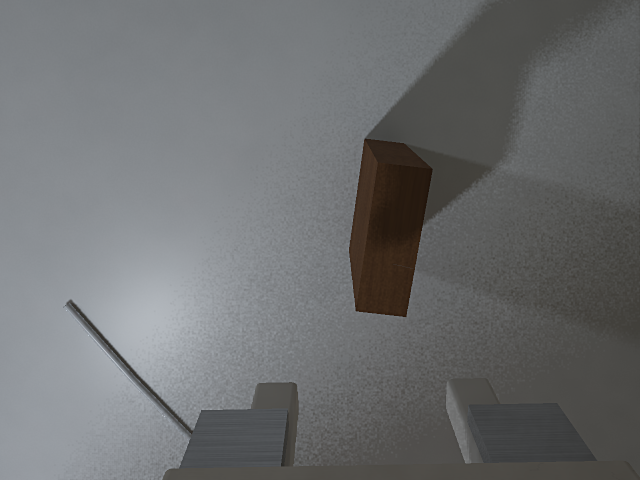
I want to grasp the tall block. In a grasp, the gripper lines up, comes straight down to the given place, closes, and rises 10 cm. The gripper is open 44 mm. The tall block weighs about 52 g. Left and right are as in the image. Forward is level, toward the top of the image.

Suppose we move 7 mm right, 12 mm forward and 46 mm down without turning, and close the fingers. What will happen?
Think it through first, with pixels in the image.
Open fingertips: [324, 299] and [442, 296]
Their height above the table: 79 mm
Way in: clear.
Between the pads: nothing. They close 3 mm short of it.
Answer: The fingers miss it, and close on air.
